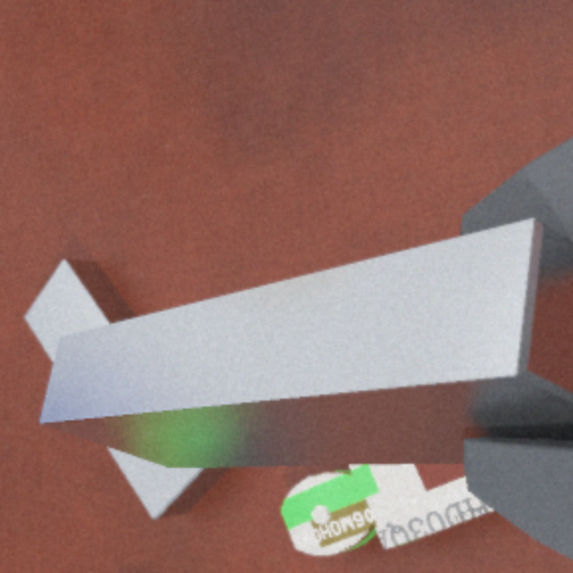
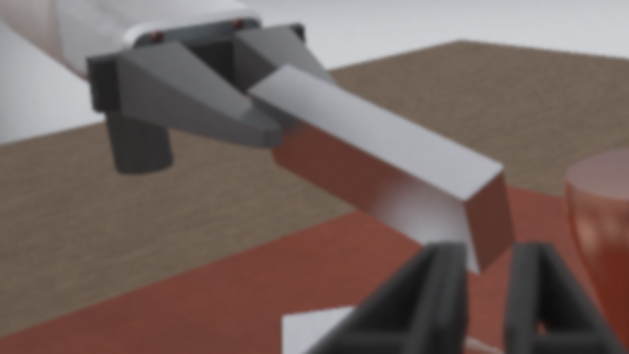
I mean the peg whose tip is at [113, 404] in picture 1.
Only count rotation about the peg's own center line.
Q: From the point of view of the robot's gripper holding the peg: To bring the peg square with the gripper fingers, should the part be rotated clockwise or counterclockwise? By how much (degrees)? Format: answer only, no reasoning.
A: 20 degrees counterclockwise
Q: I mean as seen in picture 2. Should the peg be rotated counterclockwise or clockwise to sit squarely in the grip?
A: Clockwise
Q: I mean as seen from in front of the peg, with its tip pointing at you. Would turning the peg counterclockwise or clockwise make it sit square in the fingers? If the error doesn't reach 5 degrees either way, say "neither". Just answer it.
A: Clockwise
